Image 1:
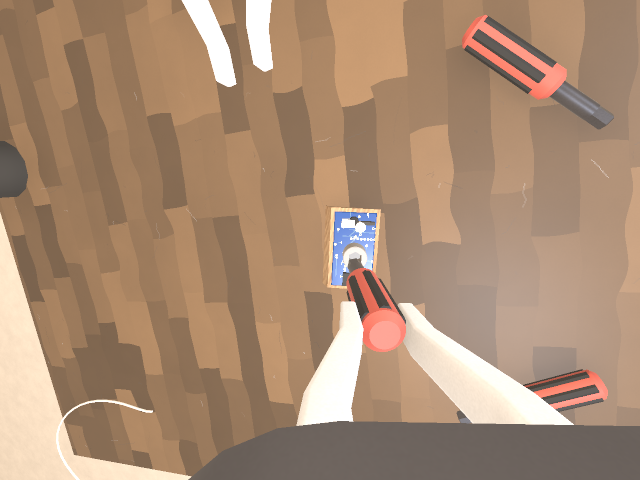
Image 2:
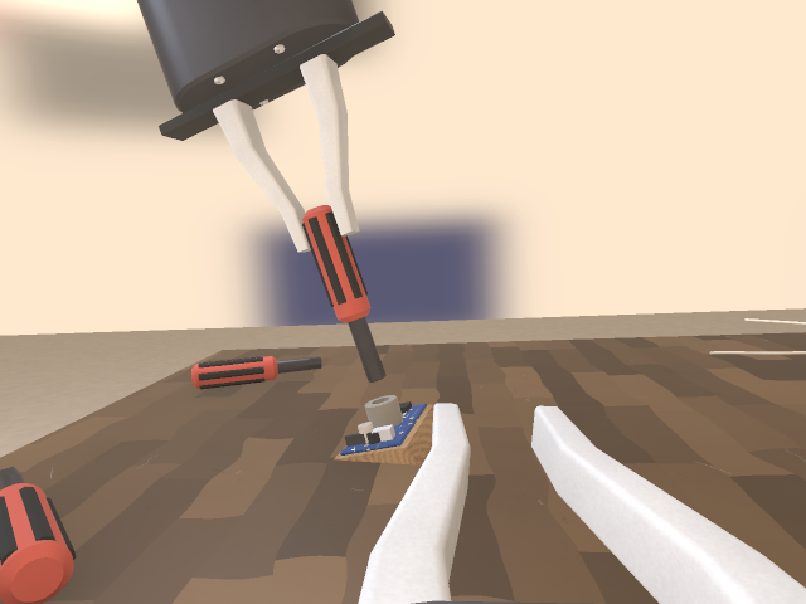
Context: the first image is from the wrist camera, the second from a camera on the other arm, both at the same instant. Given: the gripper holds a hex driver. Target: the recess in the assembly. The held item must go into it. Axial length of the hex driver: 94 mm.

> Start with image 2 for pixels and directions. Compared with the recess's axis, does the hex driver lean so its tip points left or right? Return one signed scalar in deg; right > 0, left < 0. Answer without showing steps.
4
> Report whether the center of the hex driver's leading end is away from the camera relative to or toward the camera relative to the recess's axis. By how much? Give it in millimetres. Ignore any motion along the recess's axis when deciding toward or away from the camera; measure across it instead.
Away, 0.6 mm
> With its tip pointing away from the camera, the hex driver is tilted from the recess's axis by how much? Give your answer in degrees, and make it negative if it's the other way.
-1
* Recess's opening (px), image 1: (355, 258)
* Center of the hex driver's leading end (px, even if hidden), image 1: (354, 264)
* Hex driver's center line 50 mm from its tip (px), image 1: (366, 292)
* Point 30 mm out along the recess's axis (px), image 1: (357, 271)
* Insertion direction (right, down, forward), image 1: [0.06, -0.22, 0.97]
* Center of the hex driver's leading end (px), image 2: (377, 379)
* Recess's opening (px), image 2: (380, 400)
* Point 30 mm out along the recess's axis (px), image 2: (365, 345)
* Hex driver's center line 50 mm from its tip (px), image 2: (345, 289)
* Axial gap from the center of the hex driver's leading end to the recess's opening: 11.0 mm
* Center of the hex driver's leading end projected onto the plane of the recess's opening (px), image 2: (383, 399)
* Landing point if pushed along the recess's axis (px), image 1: (353, 259)
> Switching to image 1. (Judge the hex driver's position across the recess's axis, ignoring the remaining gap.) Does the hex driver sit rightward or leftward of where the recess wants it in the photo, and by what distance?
Leftward, 1.3 mm
